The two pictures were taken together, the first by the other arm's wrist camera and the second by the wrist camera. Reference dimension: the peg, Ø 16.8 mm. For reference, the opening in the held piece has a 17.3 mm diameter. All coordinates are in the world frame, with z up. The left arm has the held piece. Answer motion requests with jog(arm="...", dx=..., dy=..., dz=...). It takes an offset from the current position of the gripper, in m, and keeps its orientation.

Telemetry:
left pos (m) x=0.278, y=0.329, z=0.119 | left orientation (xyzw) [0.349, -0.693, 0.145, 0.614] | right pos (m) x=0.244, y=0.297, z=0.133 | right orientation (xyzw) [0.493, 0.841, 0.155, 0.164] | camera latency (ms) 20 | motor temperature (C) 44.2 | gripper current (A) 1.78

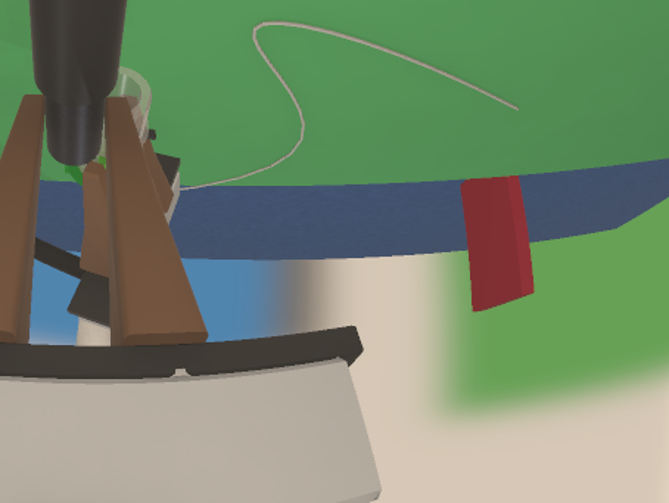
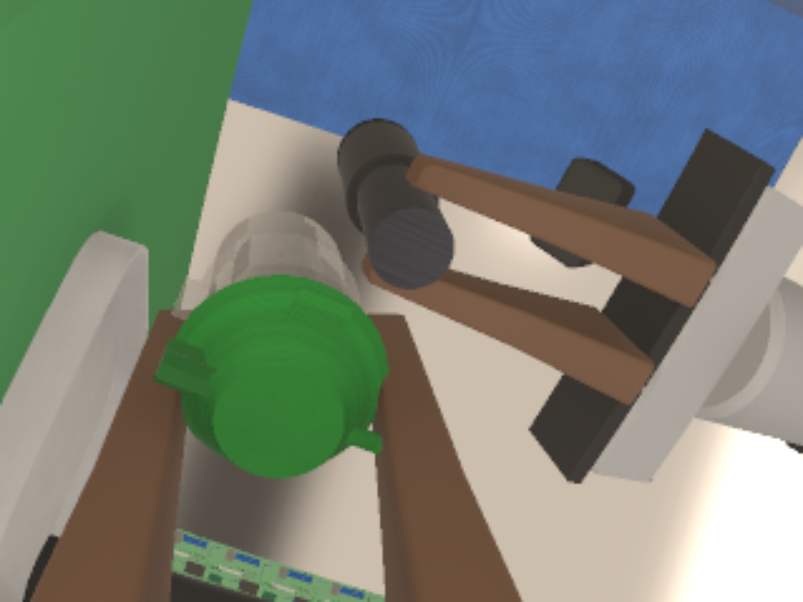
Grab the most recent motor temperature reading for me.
44.2 C
